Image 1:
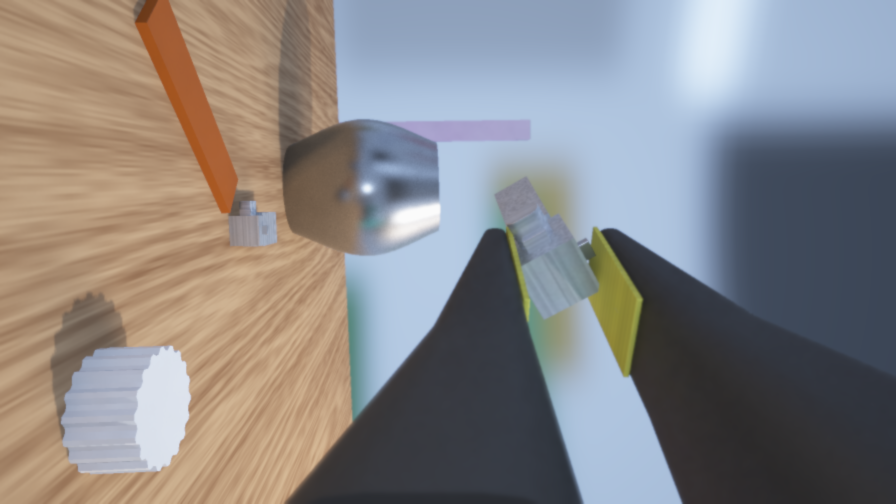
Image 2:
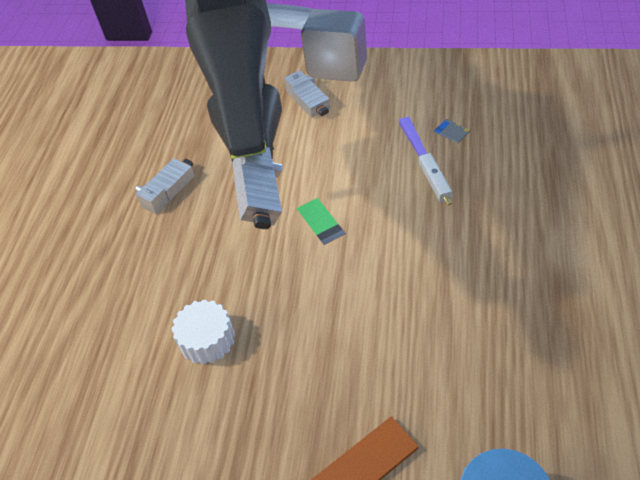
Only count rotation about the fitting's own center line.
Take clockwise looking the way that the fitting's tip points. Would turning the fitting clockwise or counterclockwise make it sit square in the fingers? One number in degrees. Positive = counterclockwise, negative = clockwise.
-31
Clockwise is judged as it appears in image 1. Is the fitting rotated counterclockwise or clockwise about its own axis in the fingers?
counterclockwise
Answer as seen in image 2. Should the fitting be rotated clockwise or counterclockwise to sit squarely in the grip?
counterclockwise
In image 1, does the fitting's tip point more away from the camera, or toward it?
away
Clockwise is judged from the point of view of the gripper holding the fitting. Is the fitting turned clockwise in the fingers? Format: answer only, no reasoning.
no
